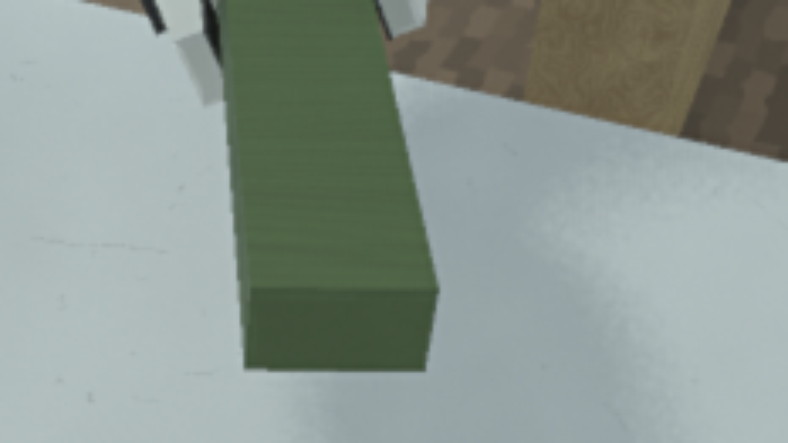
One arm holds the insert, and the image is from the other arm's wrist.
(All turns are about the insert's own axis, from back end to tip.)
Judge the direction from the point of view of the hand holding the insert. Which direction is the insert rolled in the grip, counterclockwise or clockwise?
Counterclockwise
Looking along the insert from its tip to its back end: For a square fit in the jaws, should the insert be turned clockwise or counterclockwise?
Counterclockwise
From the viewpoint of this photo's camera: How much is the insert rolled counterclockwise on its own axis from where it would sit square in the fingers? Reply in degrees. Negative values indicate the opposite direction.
-24
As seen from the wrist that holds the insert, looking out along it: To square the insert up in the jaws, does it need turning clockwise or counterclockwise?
Clockwise
